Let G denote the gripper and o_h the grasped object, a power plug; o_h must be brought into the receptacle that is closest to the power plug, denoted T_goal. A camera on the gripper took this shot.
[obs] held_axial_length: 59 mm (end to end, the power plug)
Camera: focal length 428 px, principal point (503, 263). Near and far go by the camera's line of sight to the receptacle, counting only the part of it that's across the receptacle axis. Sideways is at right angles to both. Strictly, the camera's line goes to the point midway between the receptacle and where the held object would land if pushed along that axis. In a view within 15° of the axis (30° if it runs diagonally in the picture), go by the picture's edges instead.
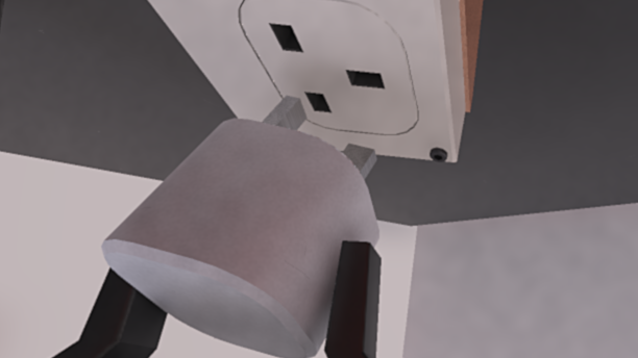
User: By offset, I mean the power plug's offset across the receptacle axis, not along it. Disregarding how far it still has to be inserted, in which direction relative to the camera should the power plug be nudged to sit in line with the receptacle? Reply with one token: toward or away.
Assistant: toward
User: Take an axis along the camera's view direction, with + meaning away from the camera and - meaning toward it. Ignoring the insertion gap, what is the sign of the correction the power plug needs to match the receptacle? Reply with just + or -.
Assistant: -
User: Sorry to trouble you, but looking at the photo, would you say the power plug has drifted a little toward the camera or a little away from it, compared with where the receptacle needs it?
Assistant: away
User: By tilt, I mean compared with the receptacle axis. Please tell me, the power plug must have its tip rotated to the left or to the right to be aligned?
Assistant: To the left.
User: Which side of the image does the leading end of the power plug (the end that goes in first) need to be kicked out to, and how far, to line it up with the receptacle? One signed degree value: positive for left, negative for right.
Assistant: 14°
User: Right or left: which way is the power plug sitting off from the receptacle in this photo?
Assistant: right
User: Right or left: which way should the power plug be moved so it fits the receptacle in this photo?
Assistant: left
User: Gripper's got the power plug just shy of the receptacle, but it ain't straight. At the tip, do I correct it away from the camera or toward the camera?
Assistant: Toward
